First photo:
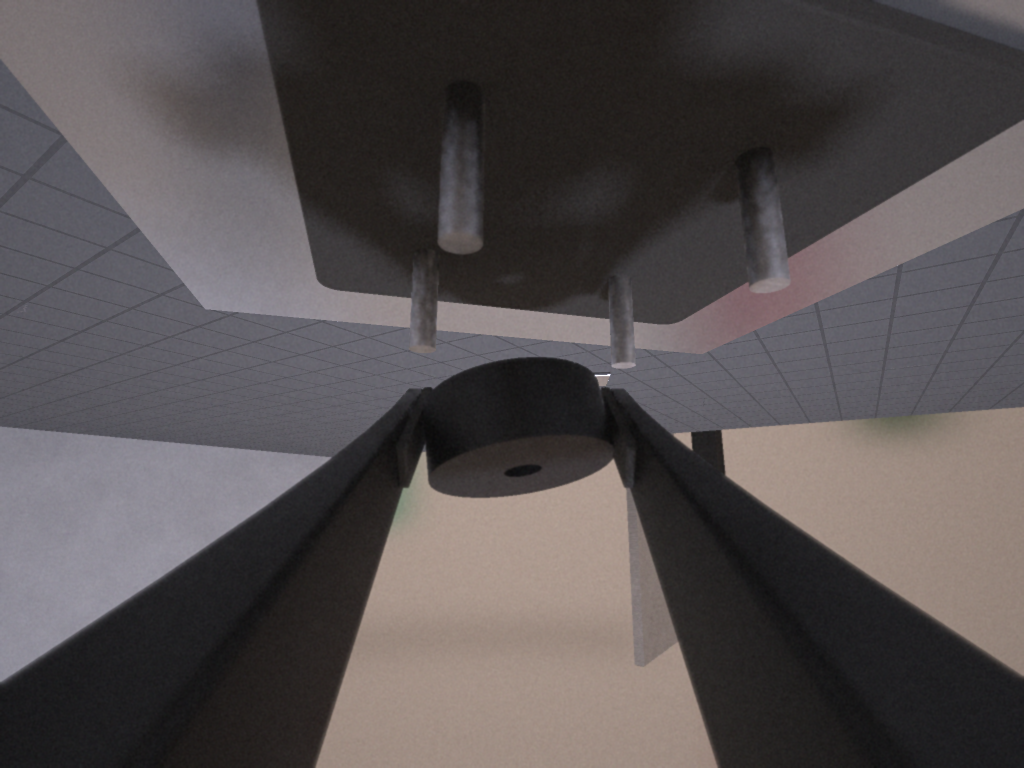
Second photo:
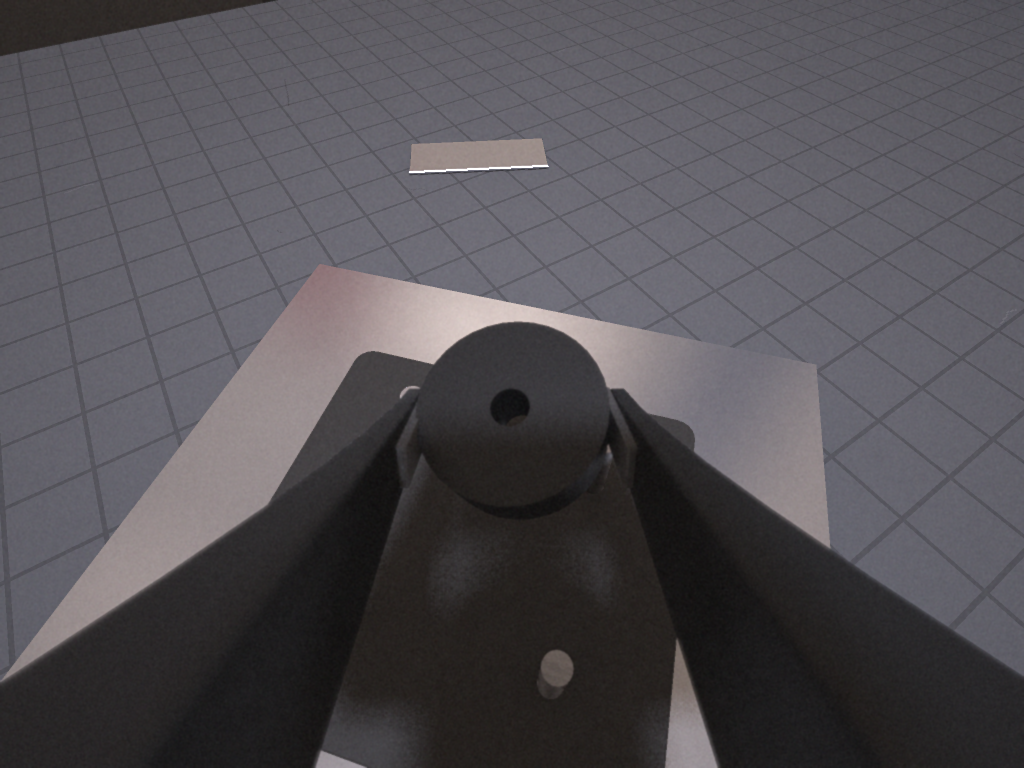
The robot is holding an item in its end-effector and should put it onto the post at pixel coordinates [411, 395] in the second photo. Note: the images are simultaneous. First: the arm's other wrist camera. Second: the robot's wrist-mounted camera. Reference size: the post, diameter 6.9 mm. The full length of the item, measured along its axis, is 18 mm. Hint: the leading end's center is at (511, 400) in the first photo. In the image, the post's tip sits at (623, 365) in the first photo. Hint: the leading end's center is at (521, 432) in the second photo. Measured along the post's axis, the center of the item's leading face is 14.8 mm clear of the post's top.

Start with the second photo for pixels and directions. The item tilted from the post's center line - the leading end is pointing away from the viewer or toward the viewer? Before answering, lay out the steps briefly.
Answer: If it were straight, the item would be seen about 31° from end-on
It's seen about 20° from end-on
Its back end leans 31 - 20 = 11° toward the viewer, so its leading end points away from the viewer
=> away
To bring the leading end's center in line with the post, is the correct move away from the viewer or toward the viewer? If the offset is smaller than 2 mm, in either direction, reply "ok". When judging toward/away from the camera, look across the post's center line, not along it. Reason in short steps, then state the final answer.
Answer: The second photo: leading end at (521, 432), post at (411, 395)
The first photo: leading end at (511, 400), post at (623, 365)
Let g be the gap along the axis, d the offset away from the second photo's camera, and s the offset to the right in the second photo
s ≈ 27.6 mm
In the second photo it looks -16.1 mm out along the axis: 0.6 g + 0.79 d - 0.12 s = -16.1
In the first photo it looks 7.1 mm out along the axis: 0.97 g + 0.26 d - 0.01 s = 7.1
Solving: g = 15.0 mm, d = -27.6 mm
=> away
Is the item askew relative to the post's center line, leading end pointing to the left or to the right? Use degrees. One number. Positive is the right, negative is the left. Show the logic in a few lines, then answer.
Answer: Leading end at (521, 432)
10 mm back along its center line: (515, 418)
If it were straight, that would be at (522, 409)
The difference has a component of 8.3 px to the left
At about 4.3 px/mm, that's 8.3 / 4.3 = 1.9 mm
Its back end leans asin(1.9 / 10) = 11° that way, so its leading end points to the right
=> 11
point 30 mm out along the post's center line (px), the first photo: (628, 470)
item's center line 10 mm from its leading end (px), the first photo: (517, 439)
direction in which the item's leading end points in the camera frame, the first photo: [-0.15, -0.89, 0.44]
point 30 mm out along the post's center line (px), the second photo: (391, 326)
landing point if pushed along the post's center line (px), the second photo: (521, 460)
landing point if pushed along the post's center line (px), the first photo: (511, 342)
